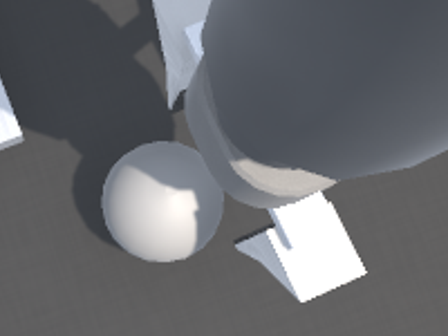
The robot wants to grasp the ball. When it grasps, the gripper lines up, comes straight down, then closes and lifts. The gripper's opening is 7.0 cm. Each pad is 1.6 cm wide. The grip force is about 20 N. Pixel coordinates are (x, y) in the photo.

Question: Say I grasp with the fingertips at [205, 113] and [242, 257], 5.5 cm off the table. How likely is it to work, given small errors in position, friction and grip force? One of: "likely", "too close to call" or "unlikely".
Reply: unlikely
